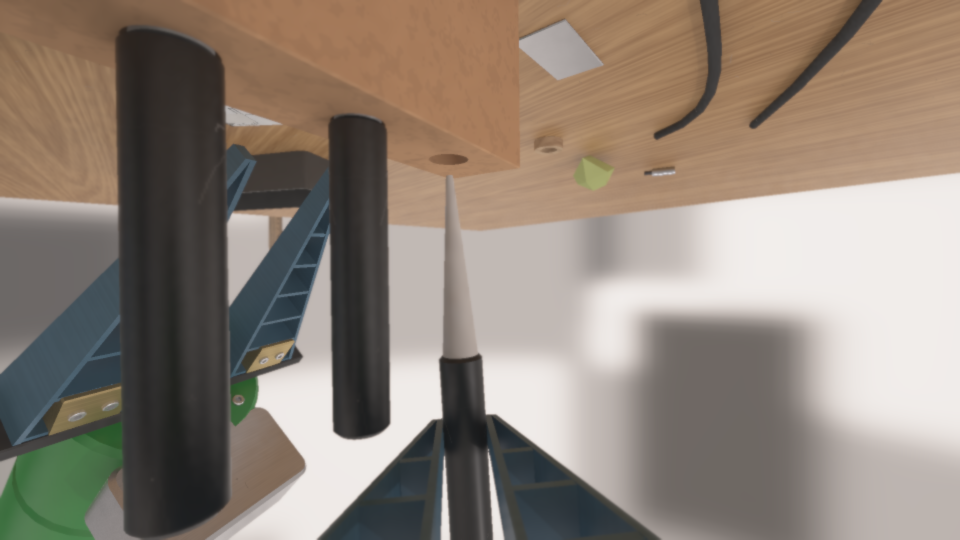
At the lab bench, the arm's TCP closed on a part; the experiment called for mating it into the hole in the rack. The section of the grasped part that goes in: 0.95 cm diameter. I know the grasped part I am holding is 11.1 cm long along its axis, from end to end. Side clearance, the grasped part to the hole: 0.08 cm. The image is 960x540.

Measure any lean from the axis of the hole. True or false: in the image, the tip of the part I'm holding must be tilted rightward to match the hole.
True
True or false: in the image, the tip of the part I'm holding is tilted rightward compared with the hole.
False
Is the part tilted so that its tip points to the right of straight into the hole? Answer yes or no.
no
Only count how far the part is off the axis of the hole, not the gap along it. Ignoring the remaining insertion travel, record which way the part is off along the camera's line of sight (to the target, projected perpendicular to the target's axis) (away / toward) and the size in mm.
Toward, 5.5 mm
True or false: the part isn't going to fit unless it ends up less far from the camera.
False
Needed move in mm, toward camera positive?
-5.5 mm
